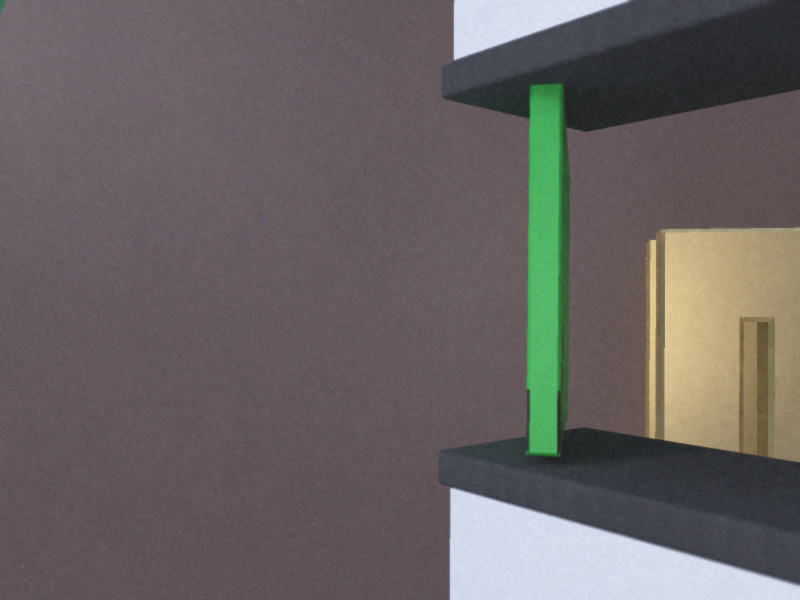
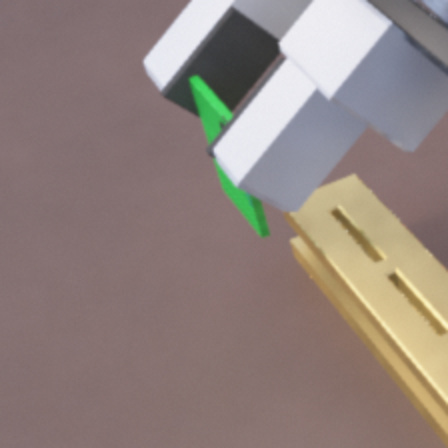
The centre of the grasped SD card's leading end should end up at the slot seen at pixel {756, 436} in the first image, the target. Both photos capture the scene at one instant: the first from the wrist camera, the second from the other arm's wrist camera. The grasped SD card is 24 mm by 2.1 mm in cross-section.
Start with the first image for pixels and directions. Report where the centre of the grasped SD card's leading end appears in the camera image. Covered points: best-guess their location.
[559, 294]

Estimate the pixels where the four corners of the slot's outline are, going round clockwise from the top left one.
[744, 321], [769, 322], [768, 551], [744, 550]

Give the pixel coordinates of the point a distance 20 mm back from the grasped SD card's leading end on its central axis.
[551, 280]

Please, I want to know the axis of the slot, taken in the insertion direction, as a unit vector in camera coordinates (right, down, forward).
[0.22, 0.02, 0.98]

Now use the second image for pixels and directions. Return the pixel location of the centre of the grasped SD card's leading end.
[246, 212]

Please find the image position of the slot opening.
[356, 232]

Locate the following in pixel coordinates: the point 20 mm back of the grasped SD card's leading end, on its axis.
[226, 143]

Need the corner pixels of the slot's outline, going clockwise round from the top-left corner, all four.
[329, 209], [337, 206], [384, 257], [375, 261]

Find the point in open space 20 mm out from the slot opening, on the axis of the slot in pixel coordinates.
[344, 168]

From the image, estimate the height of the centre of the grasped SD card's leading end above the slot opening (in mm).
6.9

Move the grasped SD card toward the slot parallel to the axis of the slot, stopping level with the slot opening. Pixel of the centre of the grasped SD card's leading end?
[252, 233]

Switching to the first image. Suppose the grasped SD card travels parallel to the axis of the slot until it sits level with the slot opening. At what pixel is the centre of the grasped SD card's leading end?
[560, 295]

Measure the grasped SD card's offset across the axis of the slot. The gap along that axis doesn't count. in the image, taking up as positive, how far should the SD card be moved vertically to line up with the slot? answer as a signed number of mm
-15.1 mm

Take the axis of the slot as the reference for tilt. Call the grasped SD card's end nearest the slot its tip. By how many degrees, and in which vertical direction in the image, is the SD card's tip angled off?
1.6° down

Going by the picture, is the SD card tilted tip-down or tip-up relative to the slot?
tip-down

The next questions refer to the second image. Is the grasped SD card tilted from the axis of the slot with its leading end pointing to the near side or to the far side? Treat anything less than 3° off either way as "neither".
neither
